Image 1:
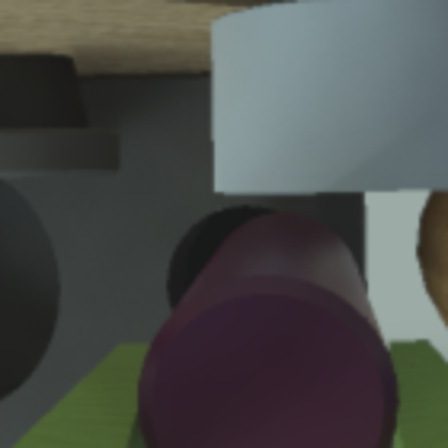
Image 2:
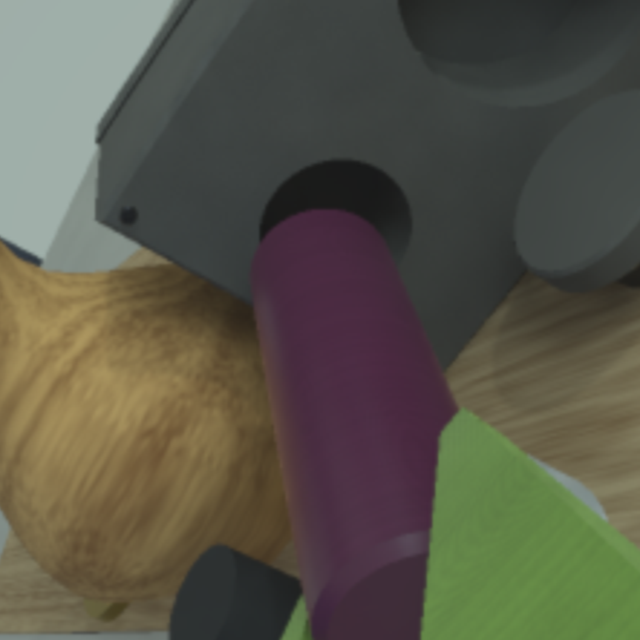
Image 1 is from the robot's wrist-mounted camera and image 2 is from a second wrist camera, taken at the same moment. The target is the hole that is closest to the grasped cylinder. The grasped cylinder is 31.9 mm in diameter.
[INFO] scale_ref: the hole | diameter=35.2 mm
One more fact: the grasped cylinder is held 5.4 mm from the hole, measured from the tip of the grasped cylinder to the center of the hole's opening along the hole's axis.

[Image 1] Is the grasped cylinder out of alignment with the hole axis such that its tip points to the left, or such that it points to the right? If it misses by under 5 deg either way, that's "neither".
neither
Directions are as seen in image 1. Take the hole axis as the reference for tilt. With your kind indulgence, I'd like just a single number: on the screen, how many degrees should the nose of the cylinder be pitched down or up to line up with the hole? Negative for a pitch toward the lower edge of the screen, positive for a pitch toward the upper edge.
-1.9°
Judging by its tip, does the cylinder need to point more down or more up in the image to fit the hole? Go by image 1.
down
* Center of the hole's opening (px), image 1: (247, 286)
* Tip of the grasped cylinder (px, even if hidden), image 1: (284, 286)
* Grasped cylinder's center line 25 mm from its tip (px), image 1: (281, 303)
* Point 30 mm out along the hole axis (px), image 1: (236, 301)
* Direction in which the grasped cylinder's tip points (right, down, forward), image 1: [0.01, 0.00, 1.00]
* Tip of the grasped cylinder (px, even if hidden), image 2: (320, 271)
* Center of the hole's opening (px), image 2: (336, 231)
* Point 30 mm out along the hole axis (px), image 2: (363, 292)
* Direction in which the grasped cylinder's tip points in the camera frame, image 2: [-0.20, -0.47, 0.86]
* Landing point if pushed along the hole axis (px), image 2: (316, 260)
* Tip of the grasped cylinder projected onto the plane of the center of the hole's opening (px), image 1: (284, 284)
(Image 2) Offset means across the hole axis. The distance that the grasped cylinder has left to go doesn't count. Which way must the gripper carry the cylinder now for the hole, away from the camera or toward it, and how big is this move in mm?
Toward the camera, 5 mm.
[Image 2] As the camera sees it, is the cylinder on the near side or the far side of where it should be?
the far side
